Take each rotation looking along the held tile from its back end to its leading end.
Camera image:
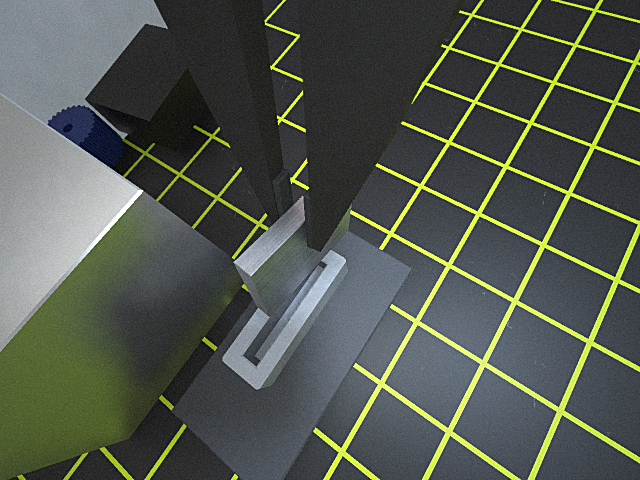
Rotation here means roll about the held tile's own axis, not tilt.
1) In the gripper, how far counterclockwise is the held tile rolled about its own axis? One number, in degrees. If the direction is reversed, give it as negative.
-8
